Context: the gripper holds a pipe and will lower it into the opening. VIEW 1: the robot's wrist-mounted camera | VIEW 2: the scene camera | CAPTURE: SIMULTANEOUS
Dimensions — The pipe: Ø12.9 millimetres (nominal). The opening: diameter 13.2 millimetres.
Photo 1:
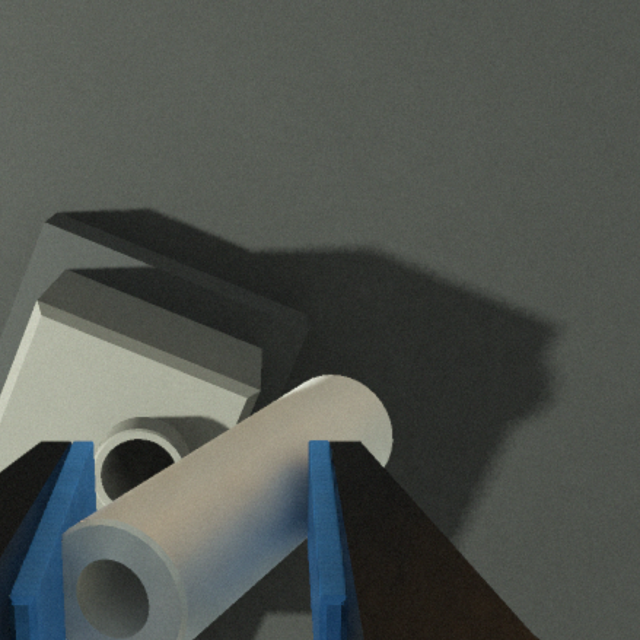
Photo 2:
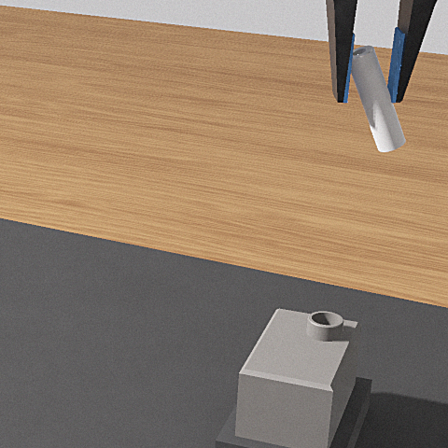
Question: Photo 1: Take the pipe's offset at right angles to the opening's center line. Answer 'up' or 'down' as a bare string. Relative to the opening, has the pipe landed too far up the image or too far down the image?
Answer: up
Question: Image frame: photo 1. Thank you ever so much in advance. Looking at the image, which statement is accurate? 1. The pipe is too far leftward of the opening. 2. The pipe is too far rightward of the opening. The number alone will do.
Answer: 2
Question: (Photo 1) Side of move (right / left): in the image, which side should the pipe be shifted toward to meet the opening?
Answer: Left
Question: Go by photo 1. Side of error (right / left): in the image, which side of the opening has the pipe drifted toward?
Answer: Right
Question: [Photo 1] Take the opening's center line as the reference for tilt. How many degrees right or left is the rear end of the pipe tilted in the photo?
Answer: 24° left.
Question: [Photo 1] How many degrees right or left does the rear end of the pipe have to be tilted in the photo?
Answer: 24° right.
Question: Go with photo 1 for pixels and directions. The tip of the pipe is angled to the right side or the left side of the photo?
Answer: It is angled to the right side.
